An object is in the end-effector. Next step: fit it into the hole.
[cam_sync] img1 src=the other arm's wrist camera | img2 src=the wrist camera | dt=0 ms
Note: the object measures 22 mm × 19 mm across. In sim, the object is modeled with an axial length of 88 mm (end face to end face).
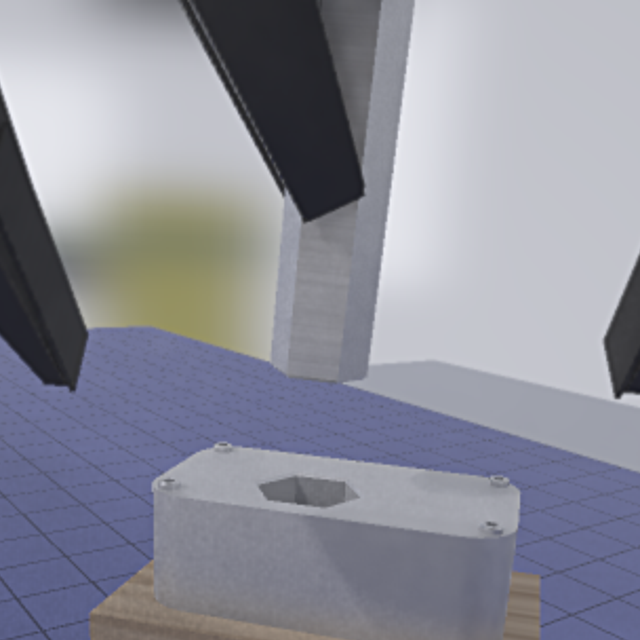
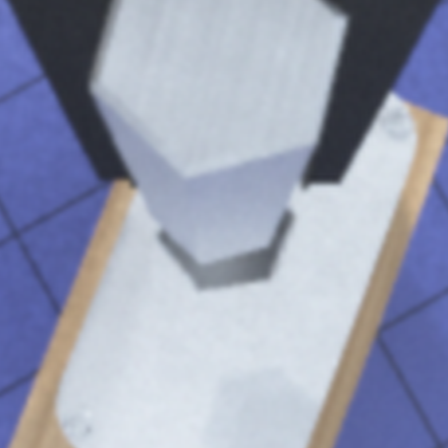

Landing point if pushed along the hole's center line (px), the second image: (214,226)

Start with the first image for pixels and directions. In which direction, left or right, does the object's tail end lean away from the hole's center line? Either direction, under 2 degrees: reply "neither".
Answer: Right
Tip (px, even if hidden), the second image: (217,198)
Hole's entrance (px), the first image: (309,488)
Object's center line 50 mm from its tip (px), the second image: (218,137)
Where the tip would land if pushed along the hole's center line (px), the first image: (311,491)

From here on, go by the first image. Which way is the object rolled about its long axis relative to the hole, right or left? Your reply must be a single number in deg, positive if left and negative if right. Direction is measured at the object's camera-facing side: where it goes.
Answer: -6.6
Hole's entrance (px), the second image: (226,225)
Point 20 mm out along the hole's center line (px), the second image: (230,205)

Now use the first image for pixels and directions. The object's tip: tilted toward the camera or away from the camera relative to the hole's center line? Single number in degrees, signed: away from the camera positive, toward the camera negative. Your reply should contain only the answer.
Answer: 1.0
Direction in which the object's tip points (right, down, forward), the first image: [-0.11, 0.94, 0.32]
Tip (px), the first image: (317,373)
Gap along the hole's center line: 27.7 mm
